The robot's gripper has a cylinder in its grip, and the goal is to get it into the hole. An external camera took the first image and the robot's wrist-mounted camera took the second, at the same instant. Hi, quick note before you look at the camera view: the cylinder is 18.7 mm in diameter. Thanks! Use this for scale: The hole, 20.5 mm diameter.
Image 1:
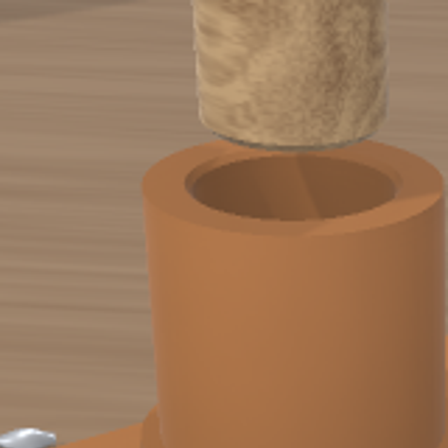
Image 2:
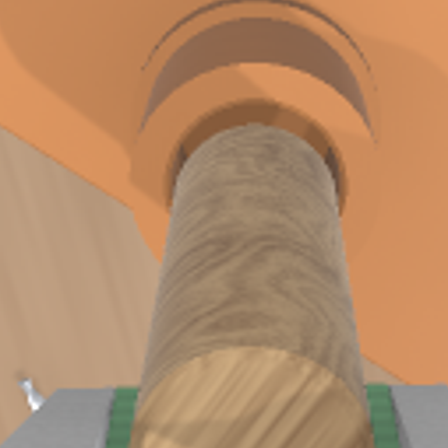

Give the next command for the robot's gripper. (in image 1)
It's lined up and straight, so slide it straight in.
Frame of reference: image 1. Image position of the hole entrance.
[294, 182]
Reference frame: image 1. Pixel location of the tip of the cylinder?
[295, 124]
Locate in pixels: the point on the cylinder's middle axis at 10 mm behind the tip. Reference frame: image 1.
[291, 24]
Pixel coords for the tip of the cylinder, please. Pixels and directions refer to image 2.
[255, 200]
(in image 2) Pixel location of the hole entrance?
[255, 188]
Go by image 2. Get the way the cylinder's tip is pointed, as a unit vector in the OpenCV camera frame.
[0.00, -0.42, 0.91]
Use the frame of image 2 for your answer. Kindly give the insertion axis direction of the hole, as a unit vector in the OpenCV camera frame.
[0.00, -0.42, 0.91]
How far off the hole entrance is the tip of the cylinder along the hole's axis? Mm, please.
6 mm
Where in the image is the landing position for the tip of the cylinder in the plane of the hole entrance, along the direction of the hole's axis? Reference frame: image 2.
[255, 185]
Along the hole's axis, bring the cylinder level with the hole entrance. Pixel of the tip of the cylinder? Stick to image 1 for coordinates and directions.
[297, 182]
